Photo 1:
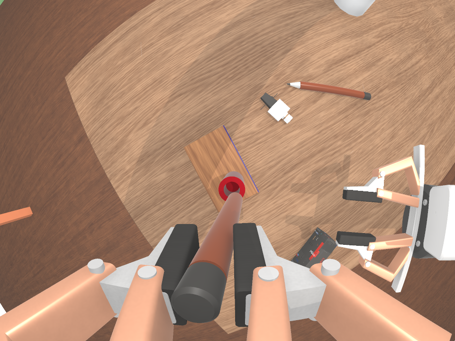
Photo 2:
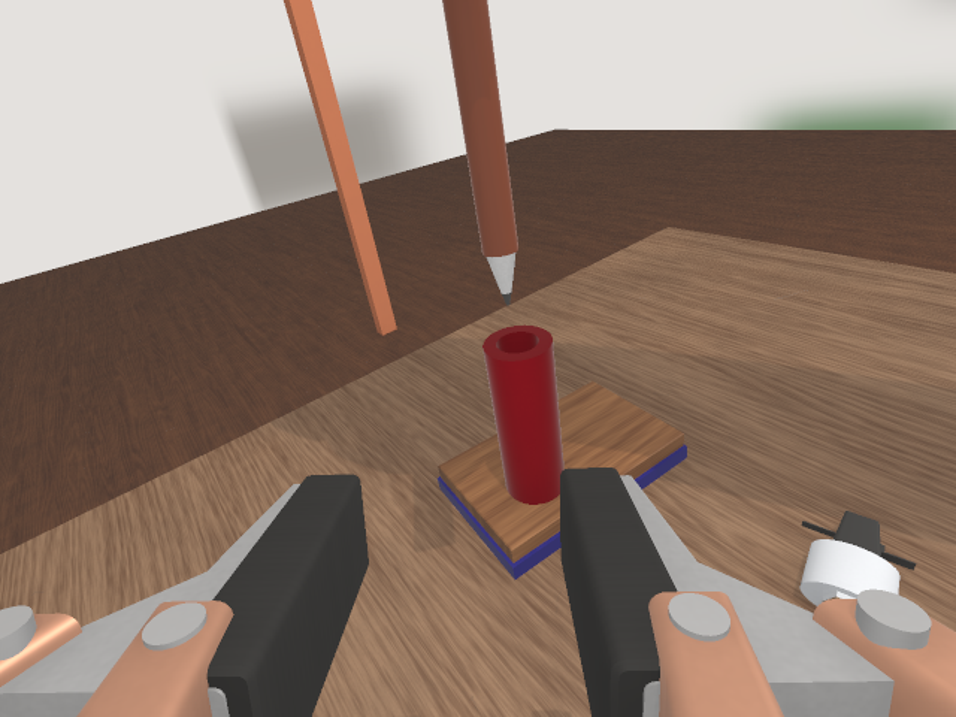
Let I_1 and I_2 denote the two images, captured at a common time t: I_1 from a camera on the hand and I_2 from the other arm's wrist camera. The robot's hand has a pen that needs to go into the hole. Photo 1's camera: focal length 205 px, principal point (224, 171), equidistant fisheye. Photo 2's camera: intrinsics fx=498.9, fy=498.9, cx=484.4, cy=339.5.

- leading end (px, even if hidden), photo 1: (236, 195)
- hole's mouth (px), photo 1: (231, 189)
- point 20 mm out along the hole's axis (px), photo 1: (230, 193)
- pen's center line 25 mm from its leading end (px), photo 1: (234, 202)
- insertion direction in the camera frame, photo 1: [0.07, -0.07, 1.00]
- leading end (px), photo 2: (508, 304)
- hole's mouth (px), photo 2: (517, 342)
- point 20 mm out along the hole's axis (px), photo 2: (510, 285)
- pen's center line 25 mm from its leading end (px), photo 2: (496, 222)
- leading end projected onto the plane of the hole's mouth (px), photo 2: (514, 349)
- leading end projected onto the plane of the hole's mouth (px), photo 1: (237, 191)
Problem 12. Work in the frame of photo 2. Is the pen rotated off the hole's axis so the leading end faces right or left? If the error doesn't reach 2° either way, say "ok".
ok
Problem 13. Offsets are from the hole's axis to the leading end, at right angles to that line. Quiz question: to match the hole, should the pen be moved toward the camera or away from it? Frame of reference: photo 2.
Away from it
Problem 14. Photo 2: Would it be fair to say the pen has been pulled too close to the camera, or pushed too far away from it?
pulled
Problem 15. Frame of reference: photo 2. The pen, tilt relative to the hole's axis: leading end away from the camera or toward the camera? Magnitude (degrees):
3° toward
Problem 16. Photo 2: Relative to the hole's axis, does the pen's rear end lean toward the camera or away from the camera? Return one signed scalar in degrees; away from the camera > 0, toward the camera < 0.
3
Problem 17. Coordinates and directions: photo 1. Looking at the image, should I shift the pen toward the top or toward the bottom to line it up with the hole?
Shift it toward the top of the image.
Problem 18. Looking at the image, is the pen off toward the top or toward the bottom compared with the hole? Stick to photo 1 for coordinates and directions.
It's off toward the bottom of the image.
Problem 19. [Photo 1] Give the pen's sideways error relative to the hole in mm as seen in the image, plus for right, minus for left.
+4.4 mm
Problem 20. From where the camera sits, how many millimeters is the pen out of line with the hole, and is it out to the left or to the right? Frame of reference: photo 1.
4.4 mm, to the right
